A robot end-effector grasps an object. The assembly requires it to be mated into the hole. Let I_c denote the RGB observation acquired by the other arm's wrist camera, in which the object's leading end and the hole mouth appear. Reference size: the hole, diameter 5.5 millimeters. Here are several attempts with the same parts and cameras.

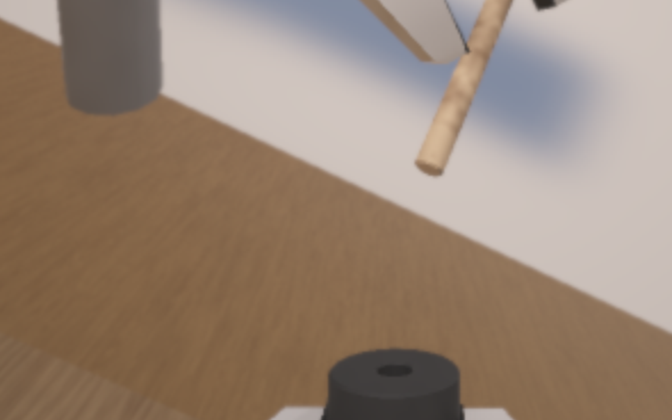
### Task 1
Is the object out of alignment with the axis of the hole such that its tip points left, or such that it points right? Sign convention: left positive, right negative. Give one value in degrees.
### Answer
22
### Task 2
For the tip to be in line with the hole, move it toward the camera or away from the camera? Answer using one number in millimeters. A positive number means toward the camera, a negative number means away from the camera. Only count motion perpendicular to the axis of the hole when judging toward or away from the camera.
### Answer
-3.0
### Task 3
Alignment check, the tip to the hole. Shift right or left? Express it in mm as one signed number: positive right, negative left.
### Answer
-4.6
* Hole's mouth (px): (394, 369)

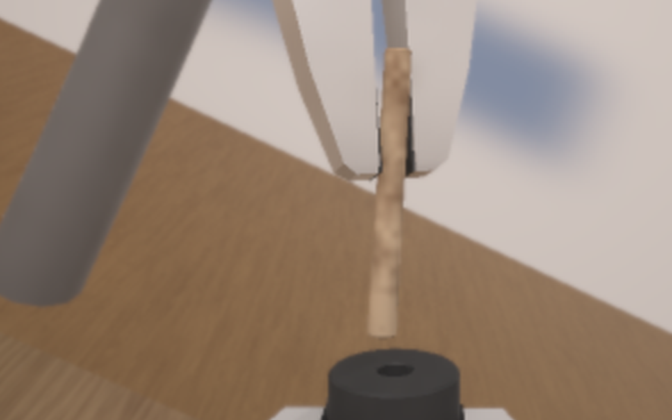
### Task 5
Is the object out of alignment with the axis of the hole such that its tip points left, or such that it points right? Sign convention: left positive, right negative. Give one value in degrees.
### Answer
2
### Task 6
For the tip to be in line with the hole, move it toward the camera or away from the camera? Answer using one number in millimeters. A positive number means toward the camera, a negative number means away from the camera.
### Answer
7.2
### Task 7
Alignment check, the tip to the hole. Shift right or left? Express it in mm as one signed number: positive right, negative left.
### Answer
2.1
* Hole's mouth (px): (394, 369)
